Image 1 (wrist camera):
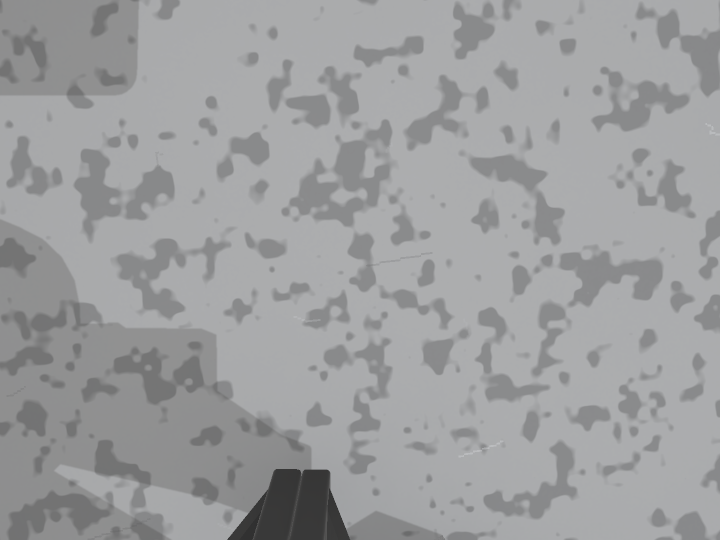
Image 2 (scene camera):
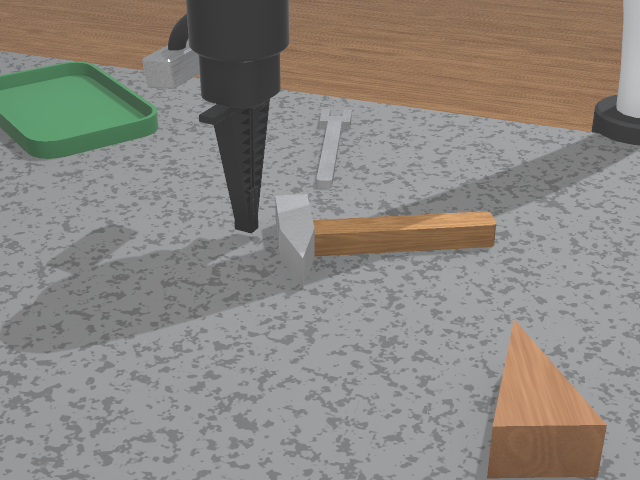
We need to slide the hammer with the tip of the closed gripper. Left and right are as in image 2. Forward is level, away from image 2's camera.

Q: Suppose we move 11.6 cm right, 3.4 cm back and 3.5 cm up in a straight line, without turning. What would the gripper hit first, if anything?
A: The hammer
